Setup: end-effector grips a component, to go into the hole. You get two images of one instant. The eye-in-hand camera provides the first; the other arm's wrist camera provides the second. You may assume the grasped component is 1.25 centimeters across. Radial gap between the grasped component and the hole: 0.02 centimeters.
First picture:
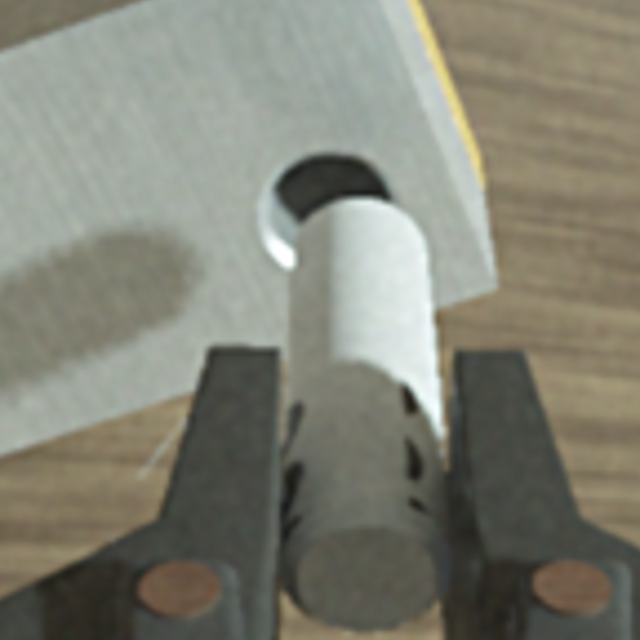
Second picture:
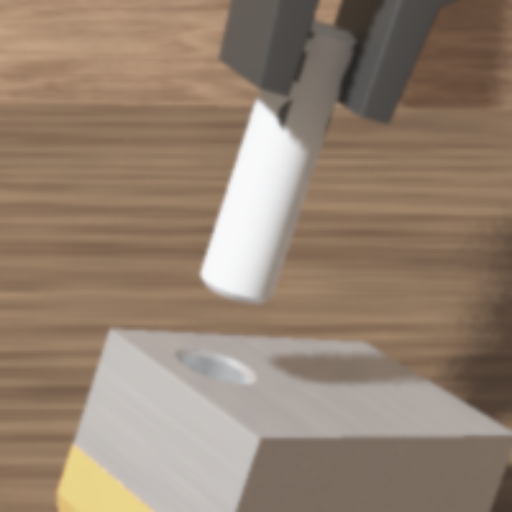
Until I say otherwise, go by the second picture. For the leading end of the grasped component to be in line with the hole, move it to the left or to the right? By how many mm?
right, 1.0 mm

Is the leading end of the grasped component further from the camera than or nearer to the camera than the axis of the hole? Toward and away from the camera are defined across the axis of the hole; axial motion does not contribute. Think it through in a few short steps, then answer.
The second picture: leading end at (234, 292), hole at (216, 365)
The first picture: leading end at (358, 252), hole at (330, 214)
Let g be the gap along the axis, d the offset away from the second picture's camera, and s the offset to the right in the second picture
s ≈ -1.0 mm
In the second picture it looks 12.6 mm out along the axis: 0.96 g + 0.29 d = 12.6
In the first picture it looks 3.5 mm out along the axis: 0.47 g + 0.82 d - 0.33 s = 3.5
Solving: g = 14.5 mm, d = -4.4 mm
Final answer: nearer

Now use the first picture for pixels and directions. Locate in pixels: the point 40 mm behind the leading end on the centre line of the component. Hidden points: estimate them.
(364, 516)

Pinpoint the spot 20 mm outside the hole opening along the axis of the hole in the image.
(329, 318)

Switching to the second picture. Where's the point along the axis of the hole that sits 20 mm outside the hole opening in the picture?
(251, 258)

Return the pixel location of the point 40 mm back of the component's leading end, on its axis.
(308, 65)

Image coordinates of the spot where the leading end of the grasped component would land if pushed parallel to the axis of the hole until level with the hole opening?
(208, 371)

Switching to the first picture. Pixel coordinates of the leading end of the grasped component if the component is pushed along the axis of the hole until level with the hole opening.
(356, 180)
